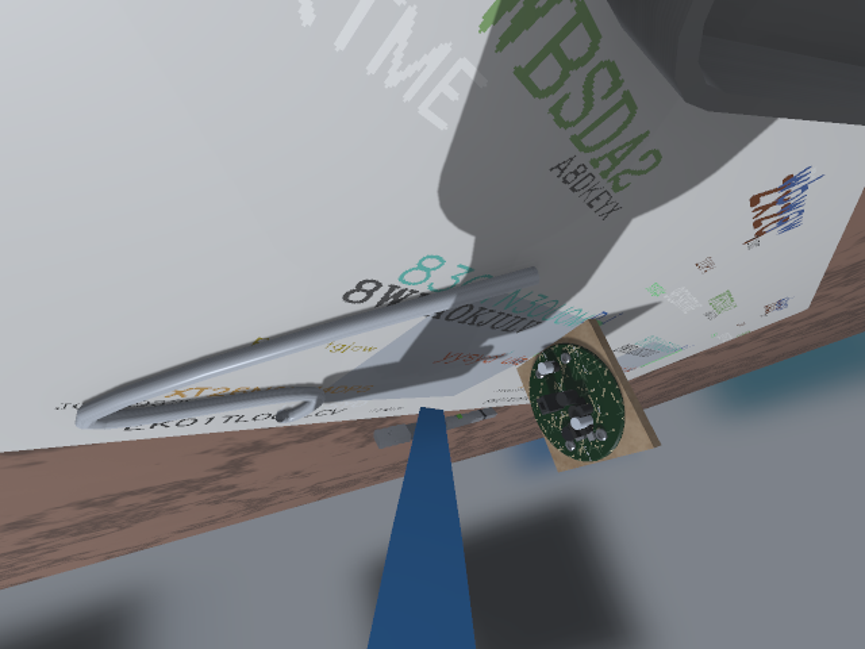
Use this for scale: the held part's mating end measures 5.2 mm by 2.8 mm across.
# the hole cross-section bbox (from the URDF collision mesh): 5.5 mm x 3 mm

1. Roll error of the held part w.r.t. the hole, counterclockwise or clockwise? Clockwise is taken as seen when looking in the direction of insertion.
Counterclockwise
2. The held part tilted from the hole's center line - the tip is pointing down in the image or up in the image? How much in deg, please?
0.0 deg
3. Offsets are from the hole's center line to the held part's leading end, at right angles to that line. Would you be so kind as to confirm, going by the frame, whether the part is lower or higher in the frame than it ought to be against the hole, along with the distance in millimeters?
Higher, 2.0 mm
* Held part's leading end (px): [493, 412]
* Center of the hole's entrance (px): [542, 405]
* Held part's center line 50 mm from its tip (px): [398, 434]
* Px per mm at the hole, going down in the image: 2.0
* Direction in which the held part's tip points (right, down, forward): [0.88, -0.08, 0.47]
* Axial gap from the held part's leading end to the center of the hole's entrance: 28.9 mm
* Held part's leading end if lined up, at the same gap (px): [497, 416]
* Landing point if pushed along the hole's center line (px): [538, 402]
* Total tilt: 0.0 deg
